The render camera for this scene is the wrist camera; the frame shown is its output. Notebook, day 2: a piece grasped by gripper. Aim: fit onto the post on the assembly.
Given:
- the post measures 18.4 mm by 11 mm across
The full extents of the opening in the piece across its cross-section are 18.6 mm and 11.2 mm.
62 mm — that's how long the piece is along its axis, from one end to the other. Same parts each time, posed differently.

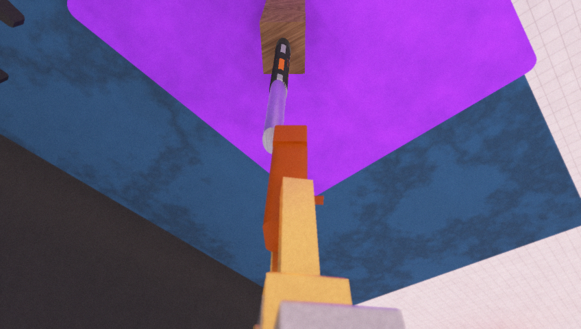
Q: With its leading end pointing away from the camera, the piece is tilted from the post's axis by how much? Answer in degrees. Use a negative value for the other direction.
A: -2
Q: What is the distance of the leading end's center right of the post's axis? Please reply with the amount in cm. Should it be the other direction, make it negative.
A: 1.08
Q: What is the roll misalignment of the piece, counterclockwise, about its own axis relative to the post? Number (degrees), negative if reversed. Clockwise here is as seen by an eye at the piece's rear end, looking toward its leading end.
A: 1
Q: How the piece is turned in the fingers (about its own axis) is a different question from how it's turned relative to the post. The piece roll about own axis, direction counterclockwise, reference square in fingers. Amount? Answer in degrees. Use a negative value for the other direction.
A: 10
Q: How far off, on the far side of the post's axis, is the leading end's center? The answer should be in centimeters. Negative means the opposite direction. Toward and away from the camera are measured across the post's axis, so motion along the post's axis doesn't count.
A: -0.09

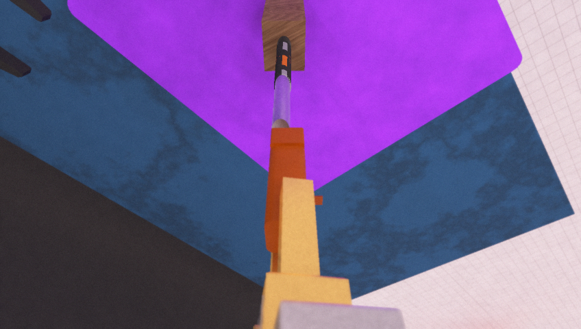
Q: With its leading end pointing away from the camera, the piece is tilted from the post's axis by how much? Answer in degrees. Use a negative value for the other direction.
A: 0
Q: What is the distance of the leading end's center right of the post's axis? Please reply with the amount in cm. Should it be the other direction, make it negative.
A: 0.42
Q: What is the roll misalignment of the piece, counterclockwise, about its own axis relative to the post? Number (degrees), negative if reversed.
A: 0
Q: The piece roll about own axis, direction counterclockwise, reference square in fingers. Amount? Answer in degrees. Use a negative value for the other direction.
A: 9

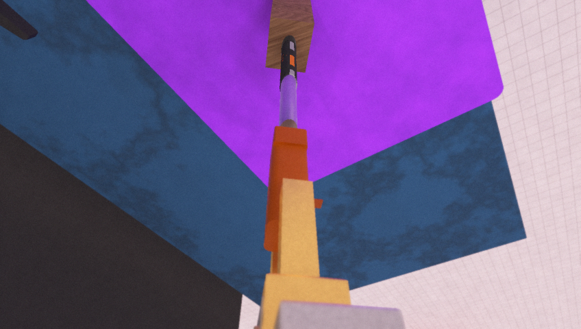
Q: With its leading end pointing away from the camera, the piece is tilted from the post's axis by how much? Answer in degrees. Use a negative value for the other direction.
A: 0
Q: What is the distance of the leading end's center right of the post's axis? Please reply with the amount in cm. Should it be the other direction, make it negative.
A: 0.00
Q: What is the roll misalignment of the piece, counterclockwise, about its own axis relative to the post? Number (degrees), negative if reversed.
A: 0
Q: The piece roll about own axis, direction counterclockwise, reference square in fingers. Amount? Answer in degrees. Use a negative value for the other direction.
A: 0
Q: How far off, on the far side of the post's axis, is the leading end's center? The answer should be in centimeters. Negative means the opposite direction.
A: 0.00

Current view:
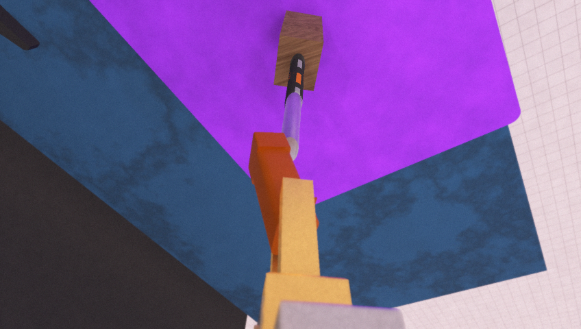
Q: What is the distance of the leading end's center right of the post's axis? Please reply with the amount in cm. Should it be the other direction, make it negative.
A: -1.25
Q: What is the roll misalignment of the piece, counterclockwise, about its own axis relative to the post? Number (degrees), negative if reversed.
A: -3
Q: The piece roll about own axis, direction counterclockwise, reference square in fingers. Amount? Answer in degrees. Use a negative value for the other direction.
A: -4
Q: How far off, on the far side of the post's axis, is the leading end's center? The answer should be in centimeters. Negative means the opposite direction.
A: 0.00

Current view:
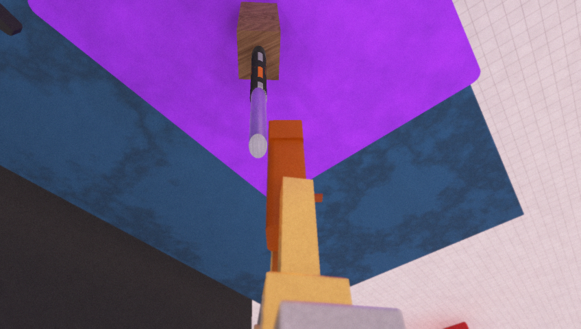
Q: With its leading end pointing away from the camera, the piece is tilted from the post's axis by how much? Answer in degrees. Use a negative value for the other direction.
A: -6
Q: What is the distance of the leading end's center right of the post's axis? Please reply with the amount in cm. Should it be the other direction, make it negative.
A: 1.58
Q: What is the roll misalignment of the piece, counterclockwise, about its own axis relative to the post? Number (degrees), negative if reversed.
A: 3
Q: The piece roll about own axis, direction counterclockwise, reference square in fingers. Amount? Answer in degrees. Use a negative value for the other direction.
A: 8
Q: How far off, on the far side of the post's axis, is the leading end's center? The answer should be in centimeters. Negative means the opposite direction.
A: -1.48

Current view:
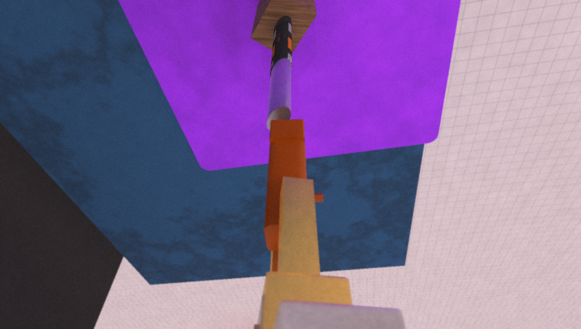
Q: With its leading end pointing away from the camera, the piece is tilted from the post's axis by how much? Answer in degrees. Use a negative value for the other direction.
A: -4
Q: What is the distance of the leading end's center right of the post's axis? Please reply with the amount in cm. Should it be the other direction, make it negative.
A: 0.55
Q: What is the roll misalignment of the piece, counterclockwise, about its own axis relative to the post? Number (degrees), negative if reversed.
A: 34
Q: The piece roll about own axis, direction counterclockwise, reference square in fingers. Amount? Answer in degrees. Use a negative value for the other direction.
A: 10
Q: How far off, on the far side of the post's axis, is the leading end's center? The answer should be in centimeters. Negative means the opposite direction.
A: 0.65

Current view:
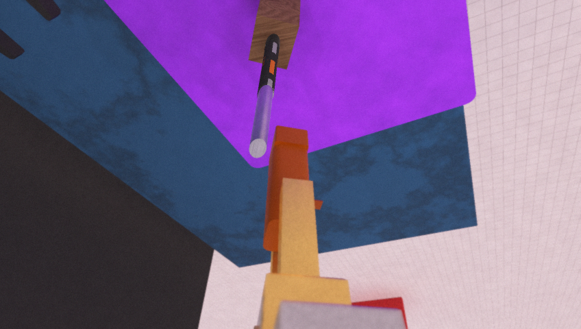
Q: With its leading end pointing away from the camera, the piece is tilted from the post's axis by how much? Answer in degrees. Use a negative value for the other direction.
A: 8
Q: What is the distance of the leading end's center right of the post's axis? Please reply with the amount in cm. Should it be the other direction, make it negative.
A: 1.76
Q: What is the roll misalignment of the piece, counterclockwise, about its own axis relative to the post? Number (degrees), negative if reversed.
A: 3
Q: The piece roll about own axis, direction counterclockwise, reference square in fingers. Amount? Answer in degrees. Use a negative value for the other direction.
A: -3
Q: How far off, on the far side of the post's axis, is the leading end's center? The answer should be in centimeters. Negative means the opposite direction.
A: -2.43

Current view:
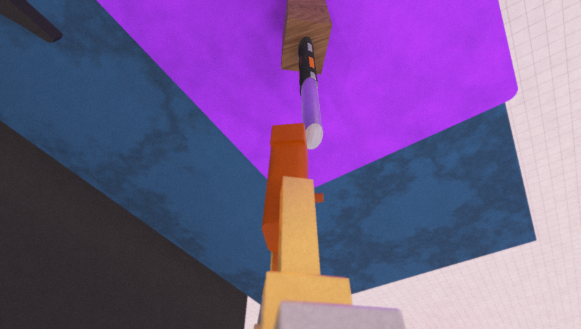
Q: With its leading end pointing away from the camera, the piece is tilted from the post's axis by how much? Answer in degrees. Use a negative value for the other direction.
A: -3
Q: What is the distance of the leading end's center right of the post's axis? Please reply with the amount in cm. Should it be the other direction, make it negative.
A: -1.26
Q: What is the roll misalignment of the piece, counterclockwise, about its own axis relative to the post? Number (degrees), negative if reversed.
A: 15
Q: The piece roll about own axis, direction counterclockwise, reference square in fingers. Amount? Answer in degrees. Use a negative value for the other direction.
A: 15
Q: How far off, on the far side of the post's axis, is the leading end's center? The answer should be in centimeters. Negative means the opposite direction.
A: -0.23
